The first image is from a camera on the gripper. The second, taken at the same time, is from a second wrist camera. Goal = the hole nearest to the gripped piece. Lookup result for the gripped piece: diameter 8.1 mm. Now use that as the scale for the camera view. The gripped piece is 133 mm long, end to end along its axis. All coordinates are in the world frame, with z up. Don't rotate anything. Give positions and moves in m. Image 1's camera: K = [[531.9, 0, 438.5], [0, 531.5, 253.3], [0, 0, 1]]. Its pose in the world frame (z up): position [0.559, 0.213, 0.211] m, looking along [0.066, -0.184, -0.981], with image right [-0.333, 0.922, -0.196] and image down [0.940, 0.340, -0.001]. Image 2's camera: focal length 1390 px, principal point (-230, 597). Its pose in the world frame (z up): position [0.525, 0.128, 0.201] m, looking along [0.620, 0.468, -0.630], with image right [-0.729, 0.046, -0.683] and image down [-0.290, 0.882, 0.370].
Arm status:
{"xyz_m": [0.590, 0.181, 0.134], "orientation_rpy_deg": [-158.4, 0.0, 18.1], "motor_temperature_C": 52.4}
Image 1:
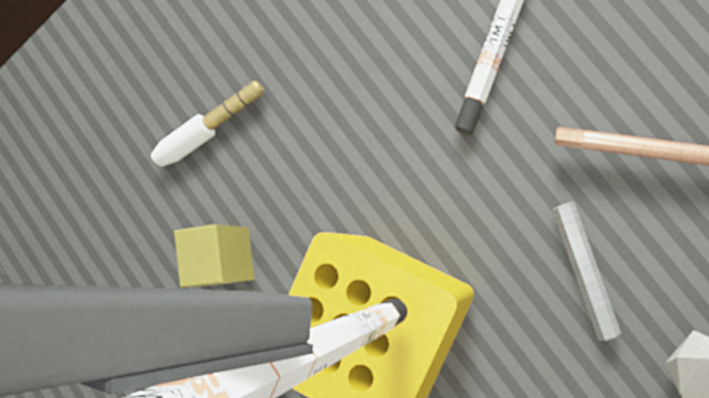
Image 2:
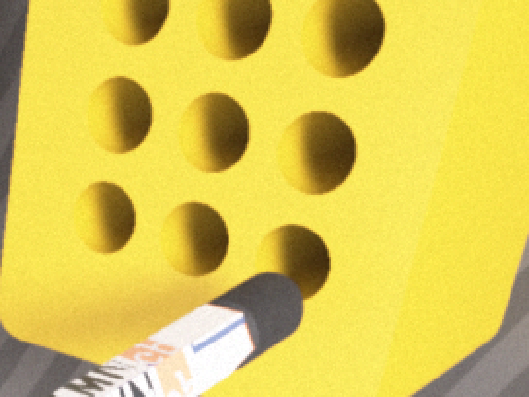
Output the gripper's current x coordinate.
0.590 m
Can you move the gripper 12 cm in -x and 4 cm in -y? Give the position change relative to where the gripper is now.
[-0.120, -0.040, 0.000]
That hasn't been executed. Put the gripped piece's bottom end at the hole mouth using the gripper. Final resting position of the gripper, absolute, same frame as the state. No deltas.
[0.591, 0.178, 0.128]
